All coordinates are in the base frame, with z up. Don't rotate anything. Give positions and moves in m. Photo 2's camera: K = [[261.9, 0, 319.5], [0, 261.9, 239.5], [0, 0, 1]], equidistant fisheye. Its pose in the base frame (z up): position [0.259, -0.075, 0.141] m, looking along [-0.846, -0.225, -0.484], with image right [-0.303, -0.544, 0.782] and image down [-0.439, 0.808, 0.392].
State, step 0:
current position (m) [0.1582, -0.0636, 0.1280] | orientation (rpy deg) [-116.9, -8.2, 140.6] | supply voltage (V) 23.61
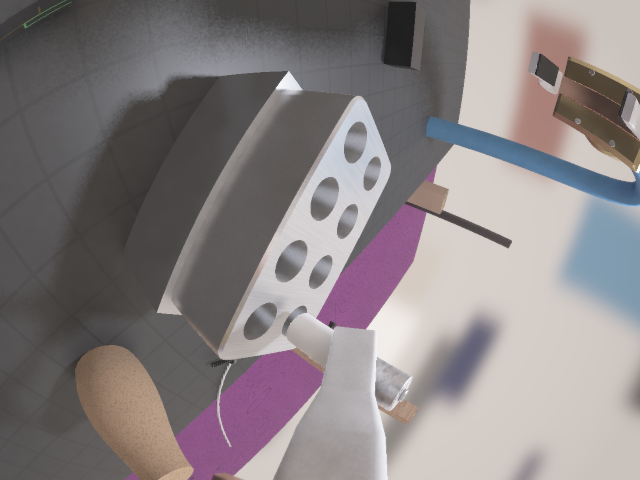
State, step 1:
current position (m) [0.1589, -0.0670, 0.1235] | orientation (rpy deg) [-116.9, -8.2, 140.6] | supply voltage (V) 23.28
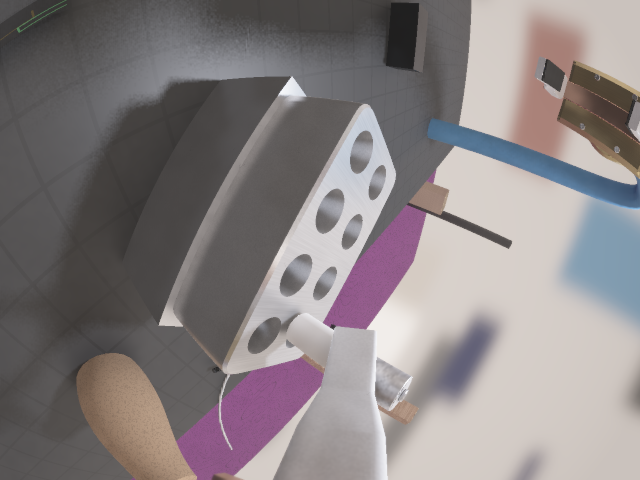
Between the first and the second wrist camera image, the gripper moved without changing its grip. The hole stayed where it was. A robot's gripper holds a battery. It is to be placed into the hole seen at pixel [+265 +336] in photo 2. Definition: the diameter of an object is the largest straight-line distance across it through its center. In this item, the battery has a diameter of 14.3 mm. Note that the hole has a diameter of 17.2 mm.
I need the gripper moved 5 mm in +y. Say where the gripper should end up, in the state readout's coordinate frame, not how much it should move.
[0.1589, -0.0620, 0.1235]
